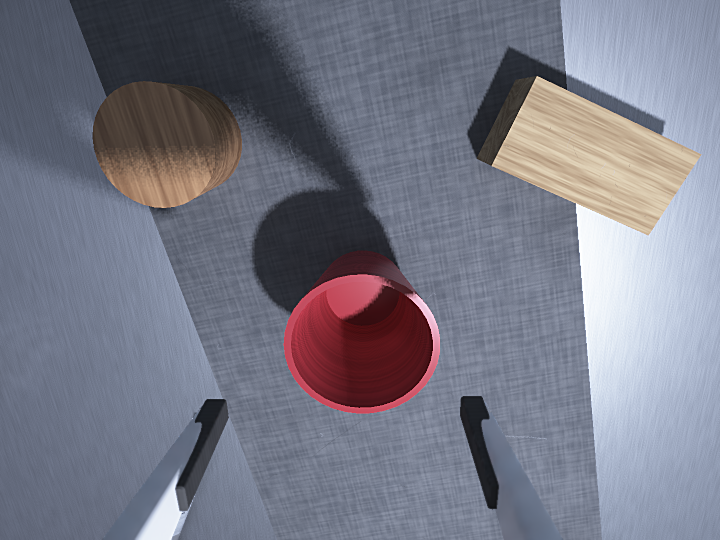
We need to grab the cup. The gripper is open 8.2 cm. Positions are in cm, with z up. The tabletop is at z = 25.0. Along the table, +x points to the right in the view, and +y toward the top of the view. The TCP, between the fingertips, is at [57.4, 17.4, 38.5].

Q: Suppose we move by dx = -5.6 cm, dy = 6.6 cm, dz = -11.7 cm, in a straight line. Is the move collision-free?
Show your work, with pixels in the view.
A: Path of the gripper's tip: [343, 407] to [249, 172]
Height above the table: 13.5 cm to 1.8 cm
After 11.0 cm, a finger hits the wooden cylinder at [169, 206].
Answer: No

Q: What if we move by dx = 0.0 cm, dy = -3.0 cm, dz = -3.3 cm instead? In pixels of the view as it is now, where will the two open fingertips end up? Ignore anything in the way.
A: [255, 419] and [440, 417]

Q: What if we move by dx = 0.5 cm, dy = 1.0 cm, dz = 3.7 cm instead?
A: [204, 460] and [507, 457]

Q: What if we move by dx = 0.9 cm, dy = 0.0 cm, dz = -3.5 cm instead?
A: [273, 358] and [466, 355]

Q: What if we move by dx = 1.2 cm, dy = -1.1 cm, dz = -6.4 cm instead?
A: [290, 346] and [457, 344]
